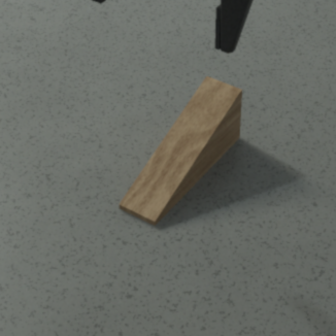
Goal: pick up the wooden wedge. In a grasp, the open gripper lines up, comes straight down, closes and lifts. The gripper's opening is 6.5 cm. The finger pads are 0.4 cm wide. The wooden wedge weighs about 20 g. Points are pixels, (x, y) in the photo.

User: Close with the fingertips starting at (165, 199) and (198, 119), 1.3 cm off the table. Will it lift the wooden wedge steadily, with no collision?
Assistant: No
